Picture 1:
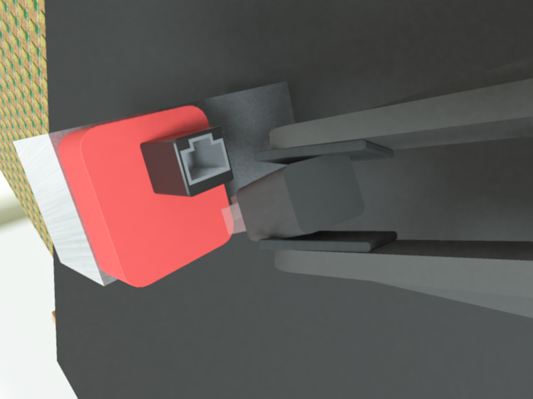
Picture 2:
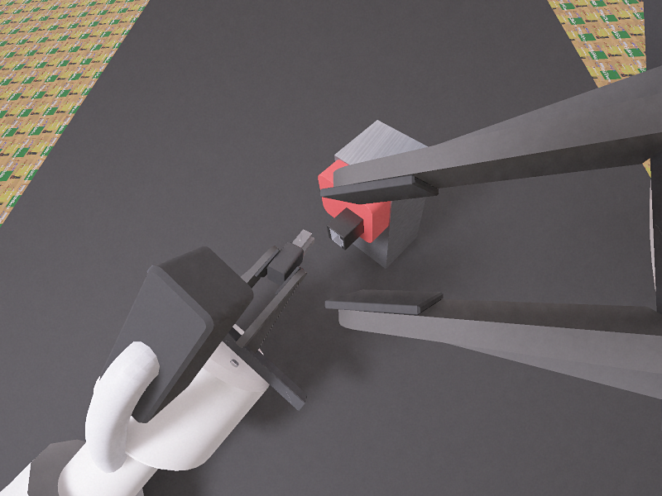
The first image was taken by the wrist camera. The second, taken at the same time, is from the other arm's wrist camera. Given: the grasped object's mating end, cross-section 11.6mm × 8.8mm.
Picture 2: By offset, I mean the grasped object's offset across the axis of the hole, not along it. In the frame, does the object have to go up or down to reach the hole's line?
It has to go down in the frame.
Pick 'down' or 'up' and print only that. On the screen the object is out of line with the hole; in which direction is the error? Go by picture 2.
up
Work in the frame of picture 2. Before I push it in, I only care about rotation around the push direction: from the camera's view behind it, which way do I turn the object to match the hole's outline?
Counterclockwise
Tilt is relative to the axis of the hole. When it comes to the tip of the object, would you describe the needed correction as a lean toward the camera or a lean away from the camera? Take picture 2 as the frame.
Toward
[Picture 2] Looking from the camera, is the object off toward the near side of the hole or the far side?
Far side
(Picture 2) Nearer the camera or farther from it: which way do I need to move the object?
Nearer the camera.
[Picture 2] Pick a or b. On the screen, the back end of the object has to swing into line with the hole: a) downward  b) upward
b
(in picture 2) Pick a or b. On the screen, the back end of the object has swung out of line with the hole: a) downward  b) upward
a
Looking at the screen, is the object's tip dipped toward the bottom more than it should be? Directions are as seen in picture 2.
No
